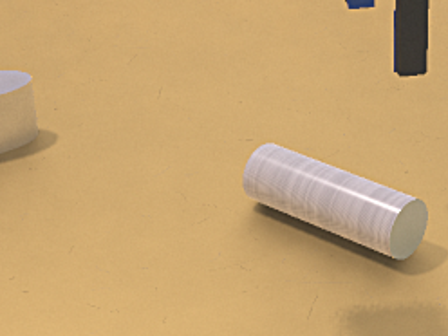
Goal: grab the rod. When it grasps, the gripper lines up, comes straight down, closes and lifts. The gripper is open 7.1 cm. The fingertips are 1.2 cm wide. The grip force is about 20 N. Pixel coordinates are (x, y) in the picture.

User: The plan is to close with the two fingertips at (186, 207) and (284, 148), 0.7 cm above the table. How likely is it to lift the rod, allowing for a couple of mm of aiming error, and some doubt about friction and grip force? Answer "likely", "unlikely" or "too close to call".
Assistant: unlikely
